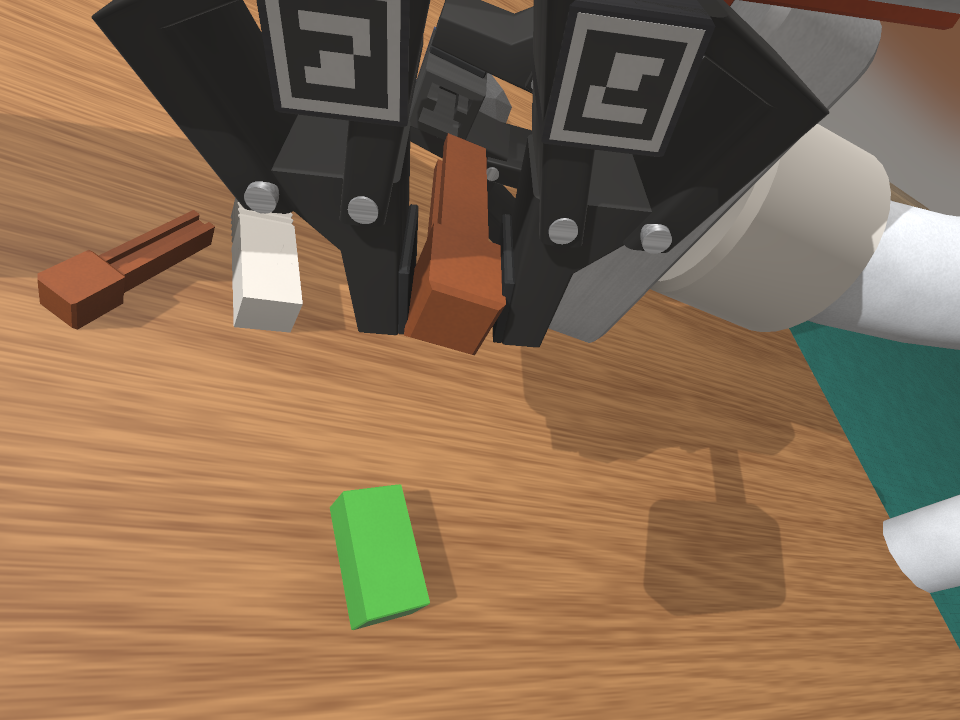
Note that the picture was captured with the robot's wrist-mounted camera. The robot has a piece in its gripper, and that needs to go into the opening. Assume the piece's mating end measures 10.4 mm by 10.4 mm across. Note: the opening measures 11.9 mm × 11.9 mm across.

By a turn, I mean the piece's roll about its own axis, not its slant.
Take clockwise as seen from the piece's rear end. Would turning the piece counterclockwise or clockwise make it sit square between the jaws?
Counterclockwise
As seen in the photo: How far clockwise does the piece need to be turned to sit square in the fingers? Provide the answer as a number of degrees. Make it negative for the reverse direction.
-16
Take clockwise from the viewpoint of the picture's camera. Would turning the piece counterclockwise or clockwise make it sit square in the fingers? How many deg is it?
Counterclockwise, 16°
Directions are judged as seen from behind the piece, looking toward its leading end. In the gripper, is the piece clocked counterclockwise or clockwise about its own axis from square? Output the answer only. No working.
Clockwise
